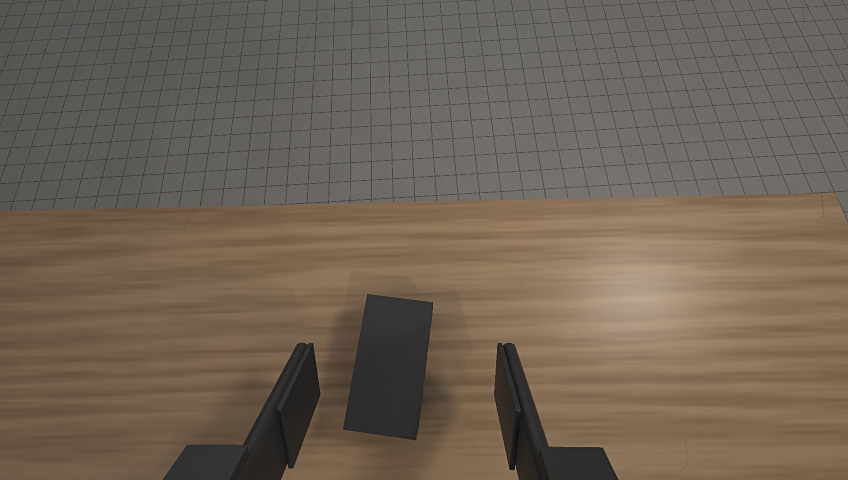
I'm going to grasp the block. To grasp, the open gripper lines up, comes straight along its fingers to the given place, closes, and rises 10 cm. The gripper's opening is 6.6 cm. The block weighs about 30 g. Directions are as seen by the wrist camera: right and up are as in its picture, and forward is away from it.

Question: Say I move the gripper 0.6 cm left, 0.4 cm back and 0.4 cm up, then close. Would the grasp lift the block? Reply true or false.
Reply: false

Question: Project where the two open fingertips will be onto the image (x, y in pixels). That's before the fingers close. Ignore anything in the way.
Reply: (297, 362) and (481, 362)

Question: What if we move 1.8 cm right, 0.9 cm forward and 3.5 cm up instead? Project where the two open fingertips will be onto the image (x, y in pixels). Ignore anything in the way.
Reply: (370, 273) and (537, 272)

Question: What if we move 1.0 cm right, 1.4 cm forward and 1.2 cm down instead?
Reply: (350, 387) and (512, 387)

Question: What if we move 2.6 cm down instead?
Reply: (317, 438) and (495, 439)

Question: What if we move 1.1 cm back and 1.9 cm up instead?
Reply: (308, 323) and (502, 323)

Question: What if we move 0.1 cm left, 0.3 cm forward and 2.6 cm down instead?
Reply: (318, 433) and (492, 434)
